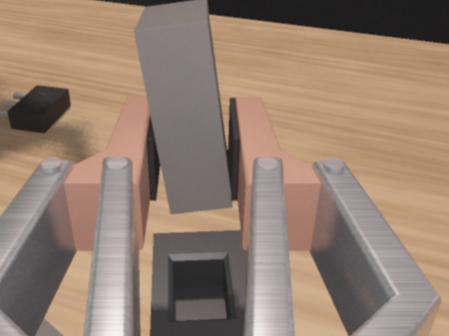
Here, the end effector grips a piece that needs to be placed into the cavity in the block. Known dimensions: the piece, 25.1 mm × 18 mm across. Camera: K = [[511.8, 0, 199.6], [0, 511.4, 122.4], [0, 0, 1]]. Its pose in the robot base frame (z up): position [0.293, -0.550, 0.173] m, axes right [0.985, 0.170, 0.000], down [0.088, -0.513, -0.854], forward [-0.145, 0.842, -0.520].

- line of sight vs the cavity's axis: 41°
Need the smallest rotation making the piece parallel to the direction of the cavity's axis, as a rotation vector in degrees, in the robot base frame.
[4, 9, 0]
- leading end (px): (201, 187)
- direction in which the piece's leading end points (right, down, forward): [0.14, 0.89, 0.43]
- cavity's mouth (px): (200, 284)
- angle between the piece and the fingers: 96°
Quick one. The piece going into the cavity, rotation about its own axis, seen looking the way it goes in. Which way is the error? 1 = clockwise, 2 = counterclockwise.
1
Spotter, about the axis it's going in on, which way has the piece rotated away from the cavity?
Clockwise
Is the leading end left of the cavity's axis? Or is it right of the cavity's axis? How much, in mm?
0 mm
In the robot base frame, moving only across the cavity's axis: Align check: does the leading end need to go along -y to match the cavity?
yes
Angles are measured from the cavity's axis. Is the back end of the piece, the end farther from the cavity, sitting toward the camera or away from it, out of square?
Away from it
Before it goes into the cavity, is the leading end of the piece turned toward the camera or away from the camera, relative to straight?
toward
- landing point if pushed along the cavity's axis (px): (201, 282)
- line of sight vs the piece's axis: 57°
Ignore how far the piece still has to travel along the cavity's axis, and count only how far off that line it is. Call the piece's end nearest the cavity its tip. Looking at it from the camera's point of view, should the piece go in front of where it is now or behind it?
front
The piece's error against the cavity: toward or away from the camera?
Away
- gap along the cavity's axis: 42 mm
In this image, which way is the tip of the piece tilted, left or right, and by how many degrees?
Right, 8 degrees
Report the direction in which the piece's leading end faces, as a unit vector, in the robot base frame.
[0.15, -0.07, -0.99]
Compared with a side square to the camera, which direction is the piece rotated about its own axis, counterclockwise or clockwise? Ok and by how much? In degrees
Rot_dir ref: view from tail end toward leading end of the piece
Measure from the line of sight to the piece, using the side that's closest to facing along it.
clockwise, 5°
